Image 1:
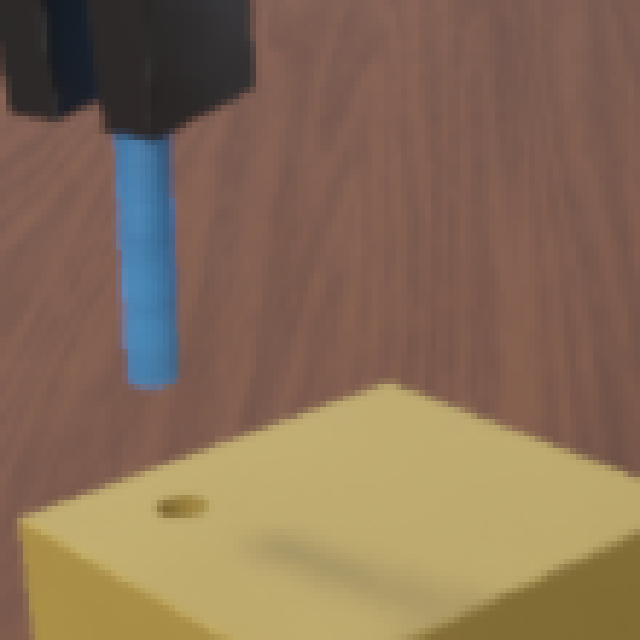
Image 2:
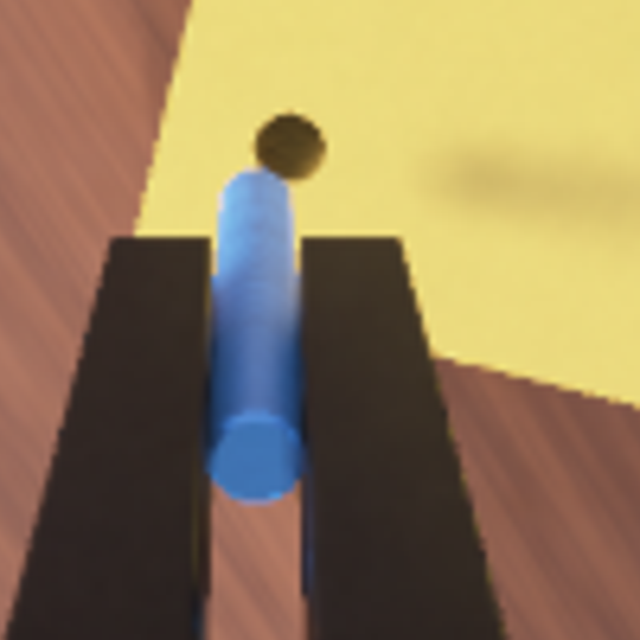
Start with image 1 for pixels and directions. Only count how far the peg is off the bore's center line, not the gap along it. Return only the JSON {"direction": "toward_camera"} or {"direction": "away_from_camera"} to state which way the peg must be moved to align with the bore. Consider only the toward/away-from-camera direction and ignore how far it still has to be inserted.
{"direction": "toward_camera"}

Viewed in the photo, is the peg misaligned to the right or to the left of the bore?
Left

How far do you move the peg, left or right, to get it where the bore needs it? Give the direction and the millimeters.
1 mm right

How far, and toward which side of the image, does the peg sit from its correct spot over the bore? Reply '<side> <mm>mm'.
left 1mm
